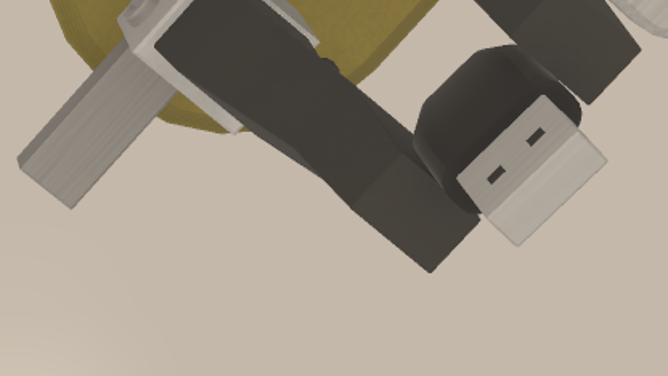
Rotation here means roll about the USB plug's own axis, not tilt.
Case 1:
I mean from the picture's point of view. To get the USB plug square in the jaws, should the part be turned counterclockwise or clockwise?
counterclockwise
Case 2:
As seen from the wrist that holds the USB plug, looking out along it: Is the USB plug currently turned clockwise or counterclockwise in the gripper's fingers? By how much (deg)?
counterclockwise, 3.1°
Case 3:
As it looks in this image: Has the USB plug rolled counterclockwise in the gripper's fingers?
no
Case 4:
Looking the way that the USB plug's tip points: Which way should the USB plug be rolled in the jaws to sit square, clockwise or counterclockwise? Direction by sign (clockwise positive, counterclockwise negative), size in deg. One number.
3.1
